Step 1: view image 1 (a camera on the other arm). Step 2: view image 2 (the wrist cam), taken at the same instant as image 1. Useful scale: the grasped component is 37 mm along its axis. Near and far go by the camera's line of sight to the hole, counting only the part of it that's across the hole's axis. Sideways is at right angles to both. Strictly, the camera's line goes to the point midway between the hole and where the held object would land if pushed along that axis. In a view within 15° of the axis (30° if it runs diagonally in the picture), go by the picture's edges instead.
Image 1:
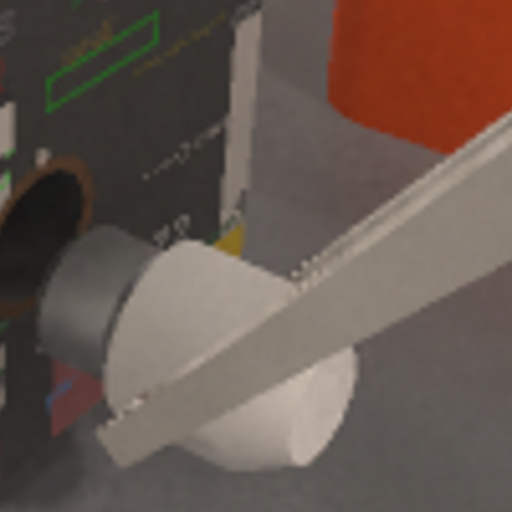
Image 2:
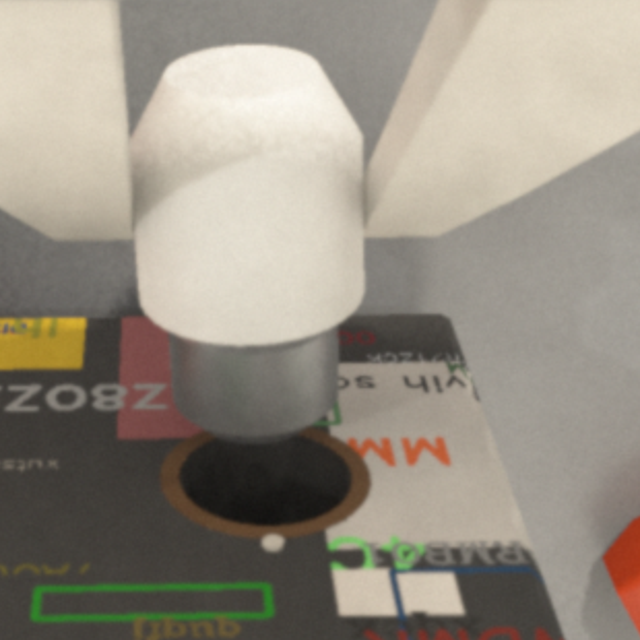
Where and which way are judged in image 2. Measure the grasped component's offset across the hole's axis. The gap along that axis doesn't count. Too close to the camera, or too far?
Too far.
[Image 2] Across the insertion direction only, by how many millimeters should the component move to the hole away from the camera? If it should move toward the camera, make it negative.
-5.2 mm
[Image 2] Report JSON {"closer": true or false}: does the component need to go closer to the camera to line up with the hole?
{"closer": true}
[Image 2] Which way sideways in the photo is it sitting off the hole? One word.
left
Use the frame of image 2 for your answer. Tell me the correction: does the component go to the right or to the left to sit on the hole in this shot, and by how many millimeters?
To the right, 1.0 millimeters
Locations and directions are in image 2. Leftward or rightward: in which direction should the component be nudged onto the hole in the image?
Rightward
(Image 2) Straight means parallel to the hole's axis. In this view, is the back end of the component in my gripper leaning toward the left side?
Yes
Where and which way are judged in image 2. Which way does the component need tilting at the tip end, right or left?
Left
